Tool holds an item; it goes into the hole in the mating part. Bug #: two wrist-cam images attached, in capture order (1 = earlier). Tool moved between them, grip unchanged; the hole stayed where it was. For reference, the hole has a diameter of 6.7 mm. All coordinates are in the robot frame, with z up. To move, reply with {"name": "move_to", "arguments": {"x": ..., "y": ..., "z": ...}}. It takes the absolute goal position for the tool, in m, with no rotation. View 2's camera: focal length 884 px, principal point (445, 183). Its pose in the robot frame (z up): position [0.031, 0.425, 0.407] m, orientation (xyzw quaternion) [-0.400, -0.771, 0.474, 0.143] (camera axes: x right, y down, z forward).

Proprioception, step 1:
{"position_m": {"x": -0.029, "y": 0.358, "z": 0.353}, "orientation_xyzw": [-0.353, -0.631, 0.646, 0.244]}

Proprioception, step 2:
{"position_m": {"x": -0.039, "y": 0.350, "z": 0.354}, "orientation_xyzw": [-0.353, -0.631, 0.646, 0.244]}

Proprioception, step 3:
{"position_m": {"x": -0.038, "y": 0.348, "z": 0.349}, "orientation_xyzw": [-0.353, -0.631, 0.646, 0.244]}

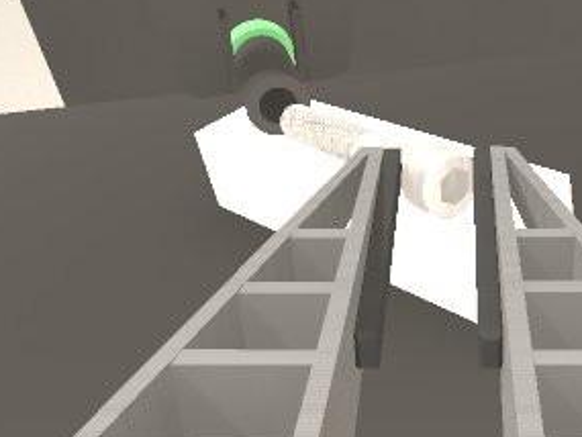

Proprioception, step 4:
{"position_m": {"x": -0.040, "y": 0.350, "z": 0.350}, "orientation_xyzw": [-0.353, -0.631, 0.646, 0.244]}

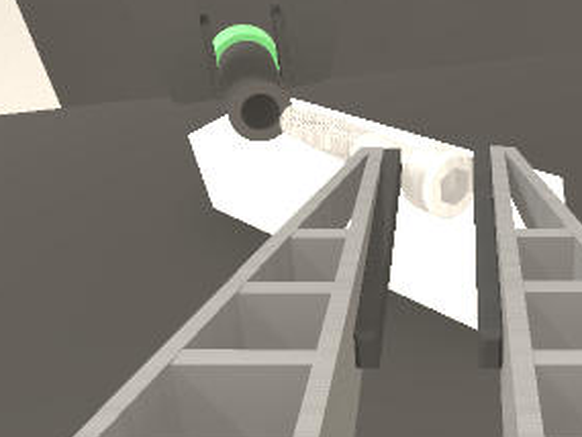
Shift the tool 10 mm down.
{"name": "move_to", "arguments": {"x": -0.040, "y": 0.350, "z": 0.340}}
